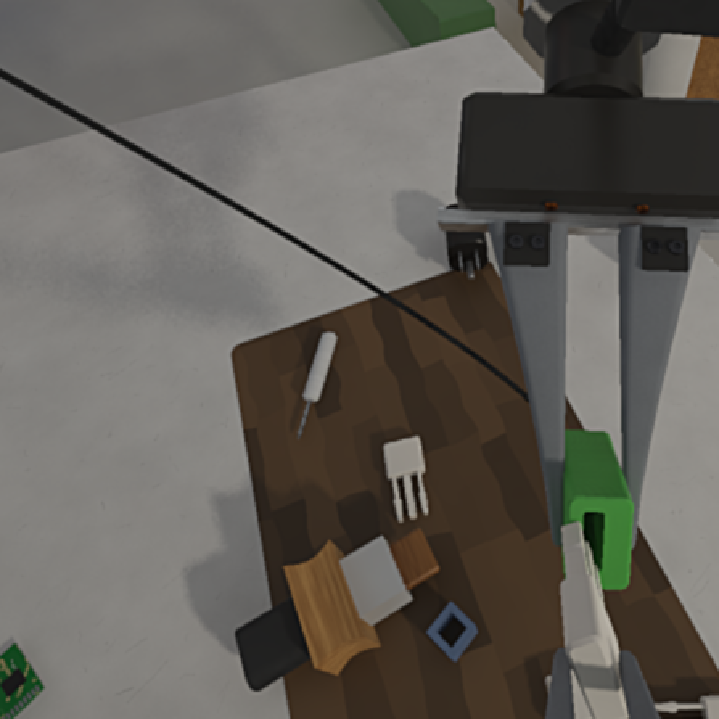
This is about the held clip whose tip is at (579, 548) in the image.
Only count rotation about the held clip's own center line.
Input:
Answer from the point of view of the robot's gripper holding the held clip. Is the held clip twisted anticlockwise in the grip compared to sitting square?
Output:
Yes
